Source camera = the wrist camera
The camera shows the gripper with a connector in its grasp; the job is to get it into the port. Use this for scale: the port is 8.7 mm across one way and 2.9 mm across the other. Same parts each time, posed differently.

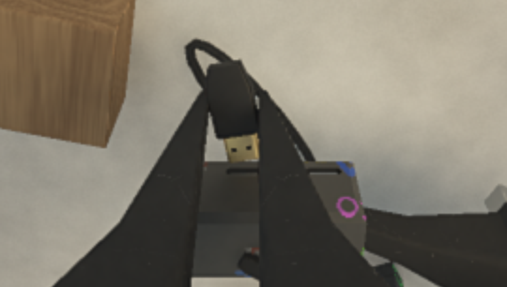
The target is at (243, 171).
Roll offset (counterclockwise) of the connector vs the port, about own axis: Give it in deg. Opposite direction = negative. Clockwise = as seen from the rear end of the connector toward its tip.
-3

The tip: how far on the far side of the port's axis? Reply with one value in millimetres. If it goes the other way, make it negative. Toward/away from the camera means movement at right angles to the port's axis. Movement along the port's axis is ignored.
2

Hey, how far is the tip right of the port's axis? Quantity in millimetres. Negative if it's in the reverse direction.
0
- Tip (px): (244, 159)

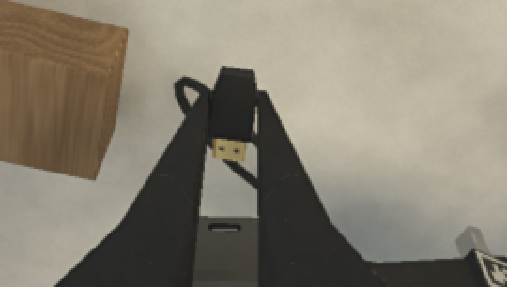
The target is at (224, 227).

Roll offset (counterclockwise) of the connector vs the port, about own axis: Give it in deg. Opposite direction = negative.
-5

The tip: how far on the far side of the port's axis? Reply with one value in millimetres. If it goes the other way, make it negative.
4

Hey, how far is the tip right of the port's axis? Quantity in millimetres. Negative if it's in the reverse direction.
1
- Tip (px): (228, 157)

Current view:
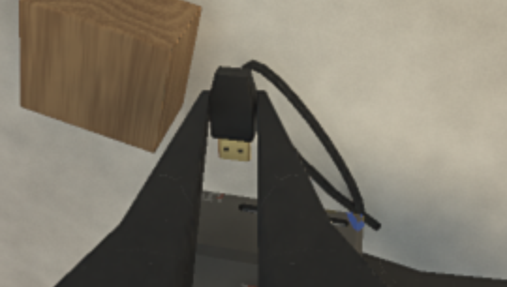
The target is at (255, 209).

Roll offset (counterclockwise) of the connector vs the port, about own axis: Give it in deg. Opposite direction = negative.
-1

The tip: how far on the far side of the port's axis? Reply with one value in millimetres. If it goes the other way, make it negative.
5

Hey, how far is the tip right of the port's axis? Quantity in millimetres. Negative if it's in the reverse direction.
-6
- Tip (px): (234, 158)

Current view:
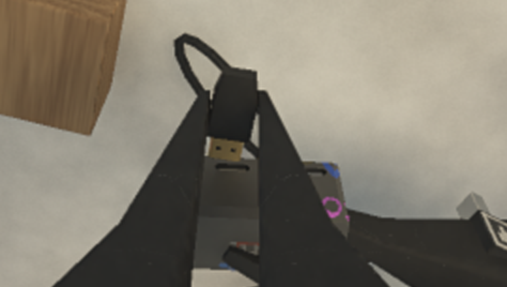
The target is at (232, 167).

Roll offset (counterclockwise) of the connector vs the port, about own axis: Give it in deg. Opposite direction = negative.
0

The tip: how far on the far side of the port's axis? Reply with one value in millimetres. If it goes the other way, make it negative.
1

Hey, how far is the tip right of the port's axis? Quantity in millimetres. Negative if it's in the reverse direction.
-2
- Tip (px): (224, 157)

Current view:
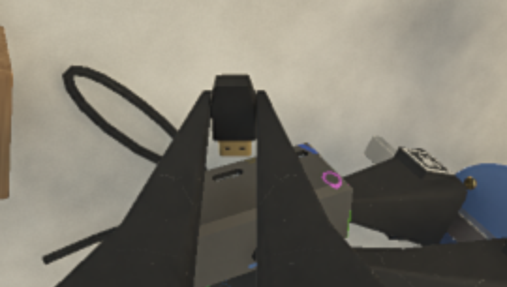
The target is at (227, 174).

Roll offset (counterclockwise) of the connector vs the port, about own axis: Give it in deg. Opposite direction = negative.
-25

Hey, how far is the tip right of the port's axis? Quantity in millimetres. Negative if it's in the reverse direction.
2
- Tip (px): (235, 153)

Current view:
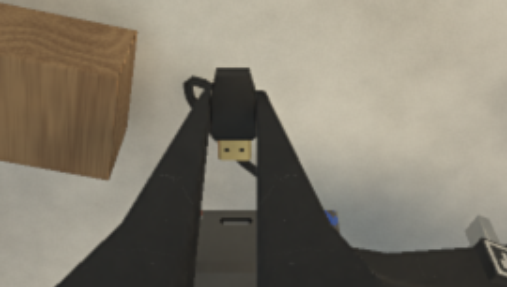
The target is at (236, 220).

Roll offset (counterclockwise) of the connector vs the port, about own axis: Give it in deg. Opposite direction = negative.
0

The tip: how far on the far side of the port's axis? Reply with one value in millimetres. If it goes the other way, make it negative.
0

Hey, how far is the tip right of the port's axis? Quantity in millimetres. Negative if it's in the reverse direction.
0
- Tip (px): (234, 158)

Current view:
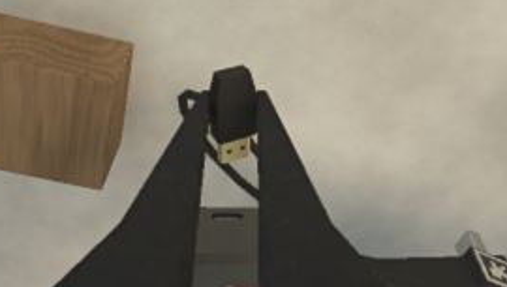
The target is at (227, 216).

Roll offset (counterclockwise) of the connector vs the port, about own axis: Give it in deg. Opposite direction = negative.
27

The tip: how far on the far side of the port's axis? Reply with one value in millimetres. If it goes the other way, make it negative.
-4

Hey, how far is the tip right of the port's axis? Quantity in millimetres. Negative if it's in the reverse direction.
2
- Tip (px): (234, 158)
